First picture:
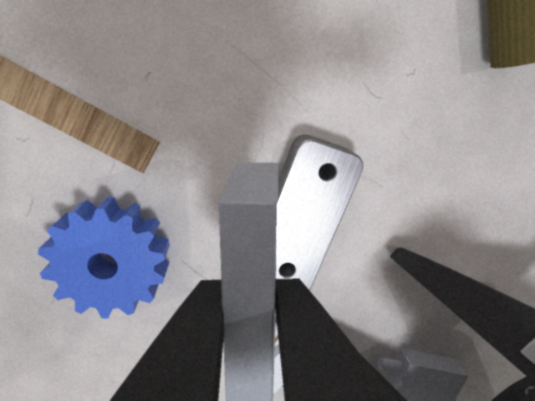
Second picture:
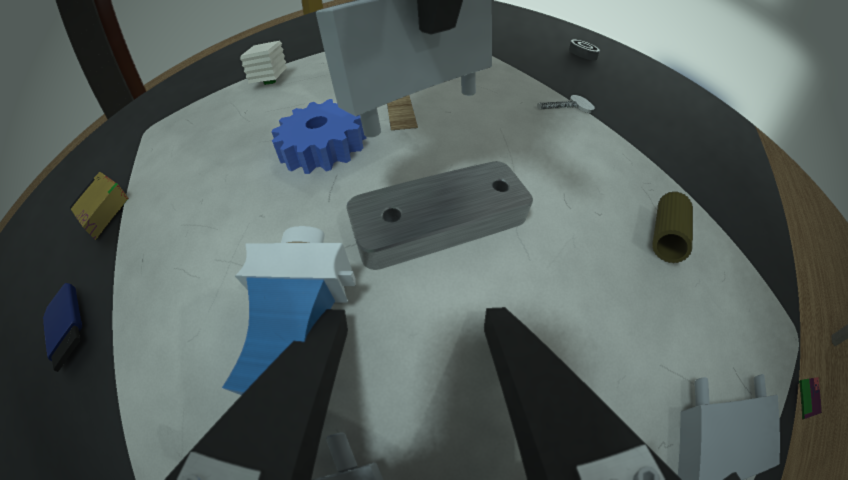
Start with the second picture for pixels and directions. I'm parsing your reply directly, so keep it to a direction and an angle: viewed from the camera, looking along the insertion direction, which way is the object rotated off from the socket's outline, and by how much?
counterclockwise 19.1°
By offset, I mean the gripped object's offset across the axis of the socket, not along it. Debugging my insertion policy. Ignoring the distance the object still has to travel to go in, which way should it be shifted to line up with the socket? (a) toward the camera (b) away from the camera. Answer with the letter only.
a
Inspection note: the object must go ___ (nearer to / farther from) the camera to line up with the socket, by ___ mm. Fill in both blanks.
Nearer to, 19.8 mm
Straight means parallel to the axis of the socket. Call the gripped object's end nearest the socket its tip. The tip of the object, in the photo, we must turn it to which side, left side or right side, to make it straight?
left
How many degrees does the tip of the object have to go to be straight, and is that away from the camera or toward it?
5.1°, away from the camera
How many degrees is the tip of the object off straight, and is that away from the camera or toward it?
5.1°, toward the camera
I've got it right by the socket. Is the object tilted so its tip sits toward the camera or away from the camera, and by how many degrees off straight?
Tip toward the camera, 5.1°
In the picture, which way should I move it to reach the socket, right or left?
right
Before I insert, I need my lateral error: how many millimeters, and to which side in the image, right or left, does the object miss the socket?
10.9 mm, left
